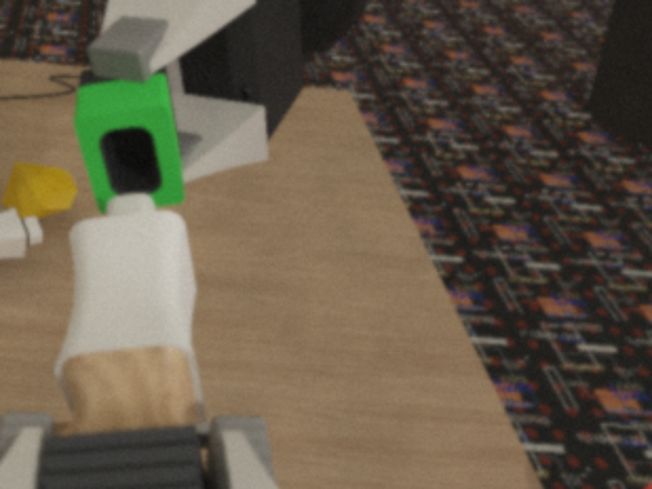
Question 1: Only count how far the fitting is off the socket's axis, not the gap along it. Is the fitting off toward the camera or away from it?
away

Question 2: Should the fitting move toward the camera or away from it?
toward

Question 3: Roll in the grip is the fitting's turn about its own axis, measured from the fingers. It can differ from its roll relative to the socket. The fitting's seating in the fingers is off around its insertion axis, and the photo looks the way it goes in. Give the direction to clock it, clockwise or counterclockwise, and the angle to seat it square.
clockwise, 10°

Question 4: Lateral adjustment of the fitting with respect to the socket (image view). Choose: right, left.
Left

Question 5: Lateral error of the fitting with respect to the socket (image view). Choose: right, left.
Right
